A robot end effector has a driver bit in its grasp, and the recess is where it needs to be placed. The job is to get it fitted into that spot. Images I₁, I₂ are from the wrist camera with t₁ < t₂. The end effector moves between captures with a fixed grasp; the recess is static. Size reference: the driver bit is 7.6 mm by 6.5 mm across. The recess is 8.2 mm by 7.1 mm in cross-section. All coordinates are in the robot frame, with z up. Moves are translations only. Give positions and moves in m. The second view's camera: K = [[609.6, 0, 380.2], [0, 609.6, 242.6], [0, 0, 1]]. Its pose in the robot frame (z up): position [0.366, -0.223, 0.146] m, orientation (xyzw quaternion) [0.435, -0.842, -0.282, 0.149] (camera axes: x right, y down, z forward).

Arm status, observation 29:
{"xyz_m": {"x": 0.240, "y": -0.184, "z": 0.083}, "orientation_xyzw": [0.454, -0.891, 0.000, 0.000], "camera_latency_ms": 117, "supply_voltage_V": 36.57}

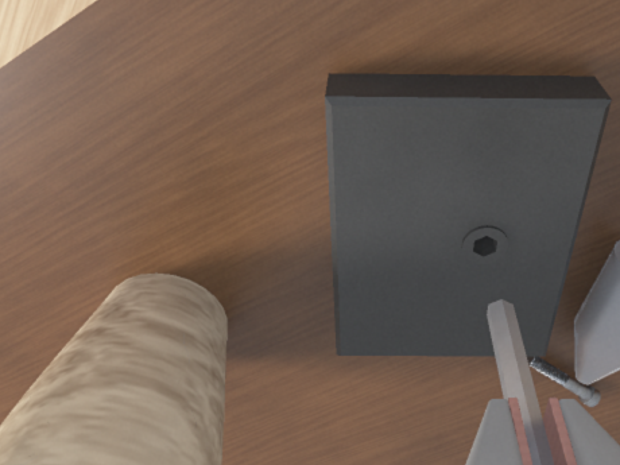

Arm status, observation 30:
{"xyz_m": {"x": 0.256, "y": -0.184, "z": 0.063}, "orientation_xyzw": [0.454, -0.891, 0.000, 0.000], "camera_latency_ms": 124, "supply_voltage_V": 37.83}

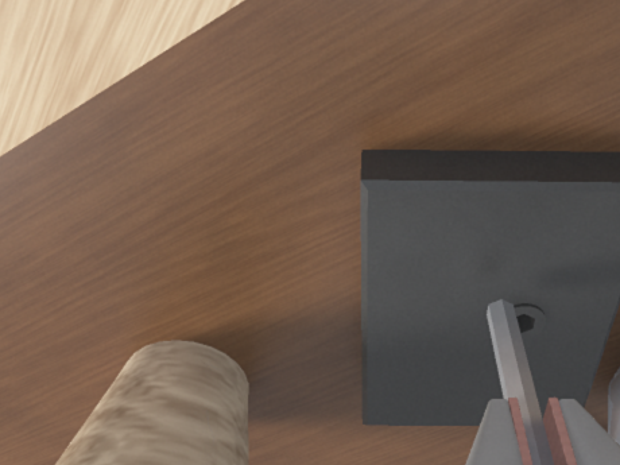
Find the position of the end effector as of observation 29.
{"x": 0.240, "y": -0.184, "z": 0.083}

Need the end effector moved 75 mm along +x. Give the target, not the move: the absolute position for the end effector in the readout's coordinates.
{"x": 0.331, "y": -0.184, "z": 0.063}
